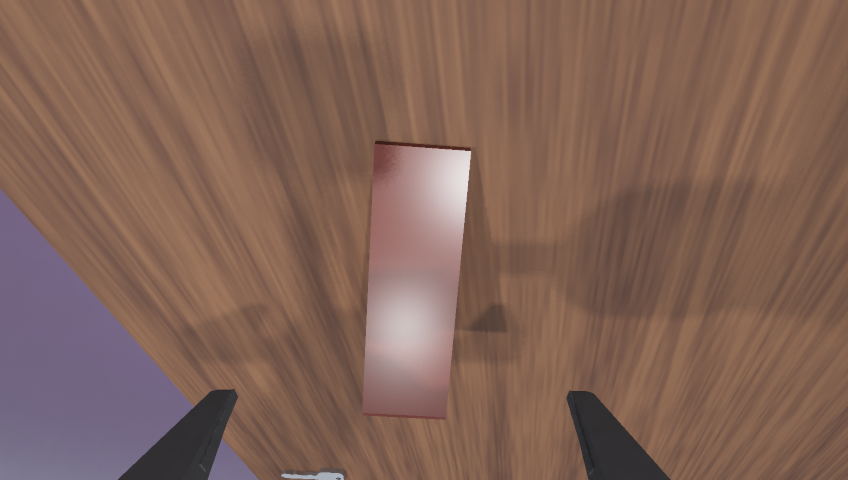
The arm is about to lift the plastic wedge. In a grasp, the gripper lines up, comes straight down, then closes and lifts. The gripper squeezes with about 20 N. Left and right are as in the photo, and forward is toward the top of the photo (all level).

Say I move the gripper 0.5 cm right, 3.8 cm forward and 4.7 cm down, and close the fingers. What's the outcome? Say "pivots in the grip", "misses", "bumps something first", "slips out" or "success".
misses
